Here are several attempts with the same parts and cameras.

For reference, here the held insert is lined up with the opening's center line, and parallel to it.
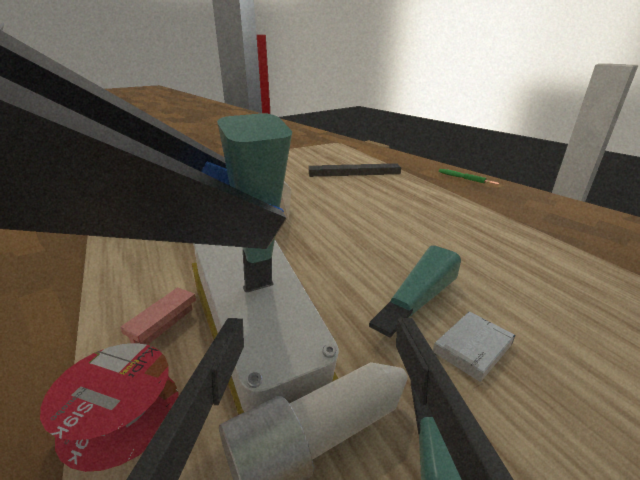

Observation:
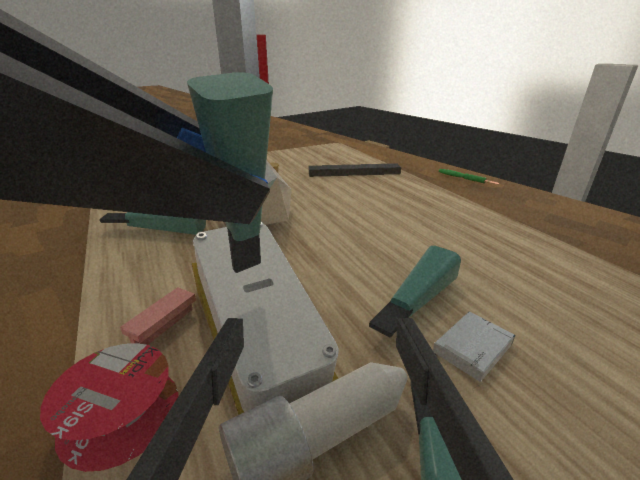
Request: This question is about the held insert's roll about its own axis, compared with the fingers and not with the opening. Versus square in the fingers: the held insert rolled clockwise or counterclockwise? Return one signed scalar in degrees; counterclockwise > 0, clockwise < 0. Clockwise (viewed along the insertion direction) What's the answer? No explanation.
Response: 9
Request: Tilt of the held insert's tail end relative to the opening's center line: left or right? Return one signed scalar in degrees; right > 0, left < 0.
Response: -2
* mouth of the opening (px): [258, 285]

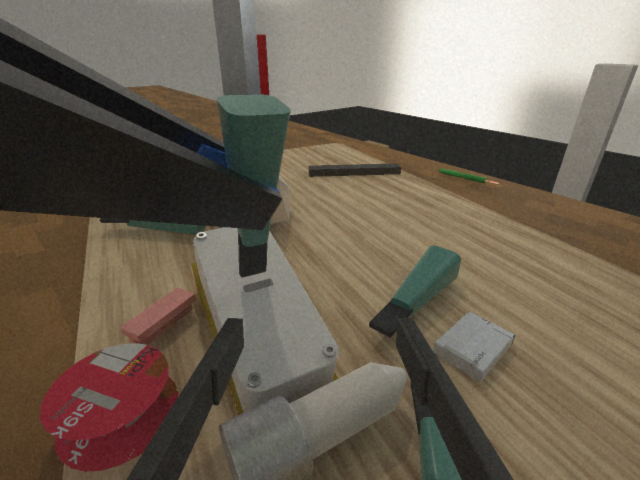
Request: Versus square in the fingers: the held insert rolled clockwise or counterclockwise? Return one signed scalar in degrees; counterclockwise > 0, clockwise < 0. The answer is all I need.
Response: 0
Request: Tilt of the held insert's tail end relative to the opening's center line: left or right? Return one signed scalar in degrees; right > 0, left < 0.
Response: 2
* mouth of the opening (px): [258, 285]

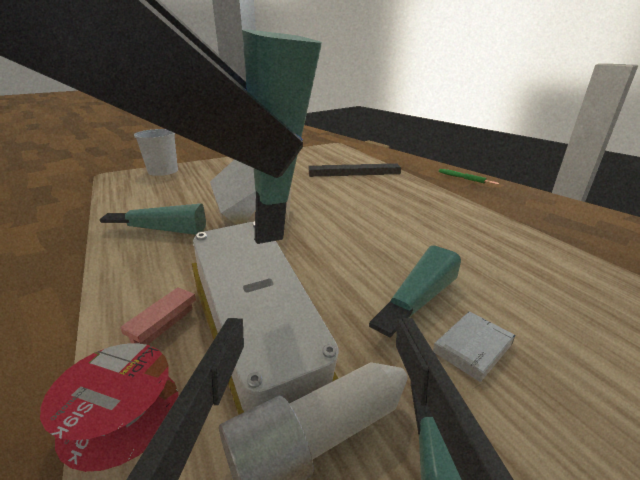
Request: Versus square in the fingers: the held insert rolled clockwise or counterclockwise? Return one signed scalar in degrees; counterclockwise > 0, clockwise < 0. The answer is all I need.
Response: 14
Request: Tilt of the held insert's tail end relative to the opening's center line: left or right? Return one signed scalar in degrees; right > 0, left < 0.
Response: 3
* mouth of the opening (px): [258, 285]

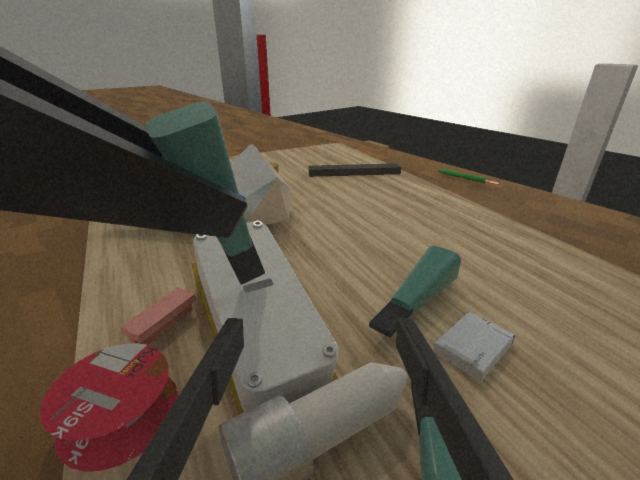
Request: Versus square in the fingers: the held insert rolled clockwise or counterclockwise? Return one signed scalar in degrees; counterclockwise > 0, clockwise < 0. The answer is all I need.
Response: -1
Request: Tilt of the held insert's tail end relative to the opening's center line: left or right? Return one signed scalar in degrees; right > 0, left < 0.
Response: -16
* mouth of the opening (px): [258, 285]

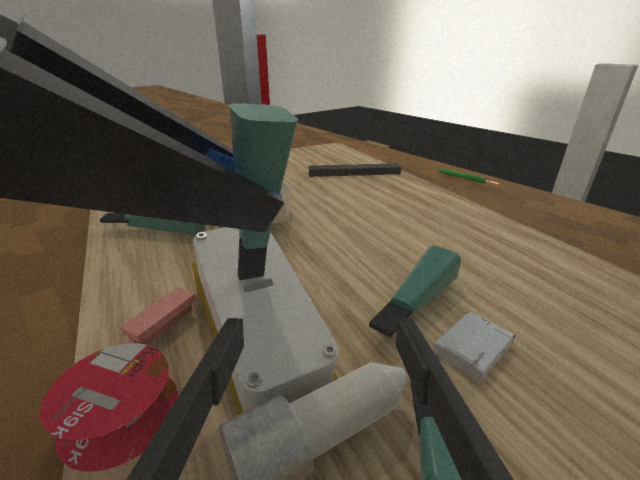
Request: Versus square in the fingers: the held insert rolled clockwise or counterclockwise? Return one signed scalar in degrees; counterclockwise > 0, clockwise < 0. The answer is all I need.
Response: 0
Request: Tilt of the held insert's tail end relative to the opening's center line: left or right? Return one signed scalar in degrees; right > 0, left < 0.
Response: 5
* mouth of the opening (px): [258, 285]

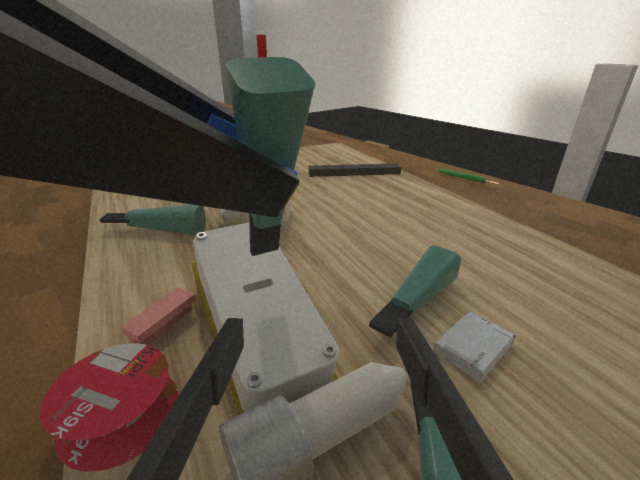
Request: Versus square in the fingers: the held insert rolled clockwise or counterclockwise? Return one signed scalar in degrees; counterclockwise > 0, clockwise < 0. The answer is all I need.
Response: 5
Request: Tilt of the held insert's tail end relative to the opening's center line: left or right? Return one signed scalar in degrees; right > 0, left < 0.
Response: 1
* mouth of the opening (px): [258, 285]

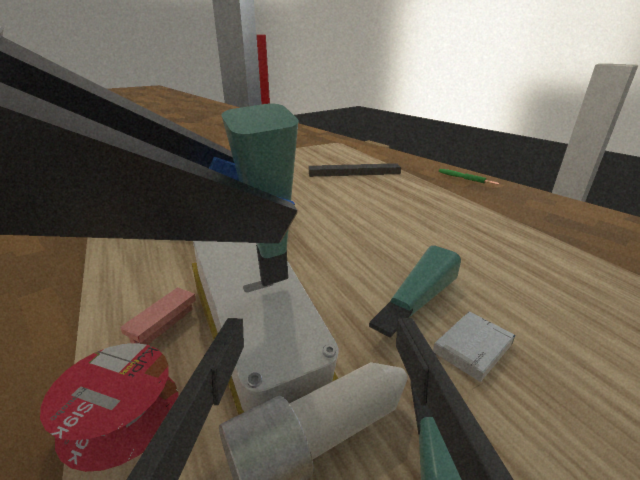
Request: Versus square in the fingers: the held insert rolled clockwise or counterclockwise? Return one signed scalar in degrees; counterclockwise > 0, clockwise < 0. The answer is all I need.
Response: 0
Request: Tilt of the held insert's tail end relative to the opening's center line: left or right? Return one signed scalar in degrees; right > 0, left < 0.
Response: -4
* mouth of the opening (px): [258, 285]
